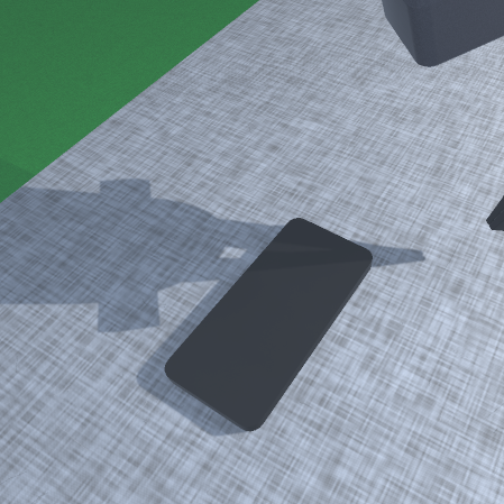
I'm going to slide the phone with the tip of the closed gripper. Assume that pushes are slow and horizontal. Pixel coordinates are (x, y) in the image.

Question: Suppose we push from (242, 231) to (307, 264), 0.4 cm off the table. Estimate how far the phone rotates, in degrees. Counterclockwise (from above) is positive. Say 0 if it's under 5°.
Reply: -25
